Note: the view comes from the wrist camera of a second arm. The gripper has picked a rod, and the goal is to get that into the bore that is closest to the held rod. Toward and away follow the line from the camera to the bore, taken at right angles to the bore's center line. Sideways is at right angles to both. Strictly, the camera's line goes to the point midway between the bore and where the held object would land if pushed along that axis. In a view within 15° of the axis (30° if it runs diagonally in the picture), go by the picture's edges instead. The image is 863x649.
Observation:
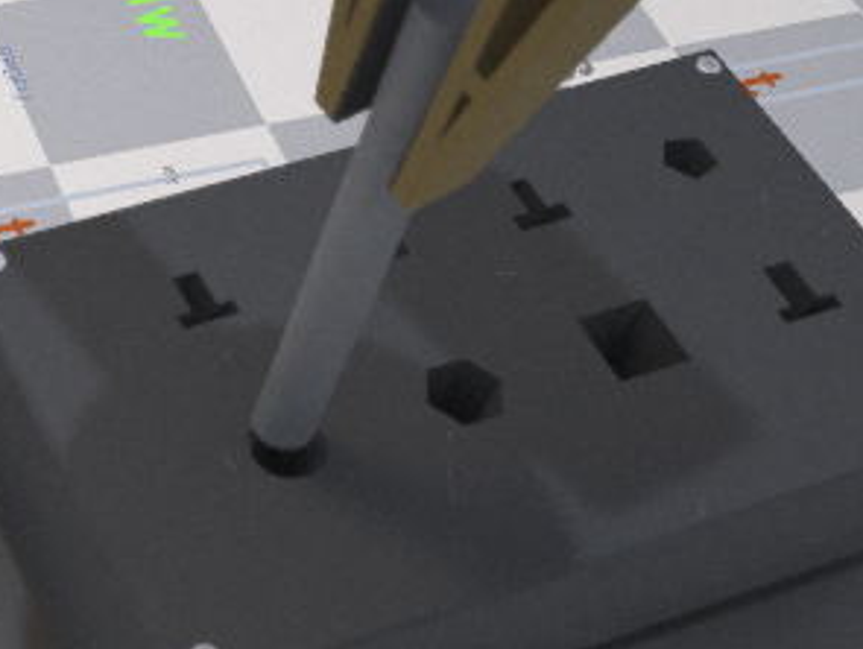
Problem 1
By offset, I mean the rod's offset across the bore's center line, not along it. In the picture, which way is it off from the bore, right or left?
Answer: left
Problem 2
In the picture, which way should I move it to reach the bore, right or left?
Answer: right
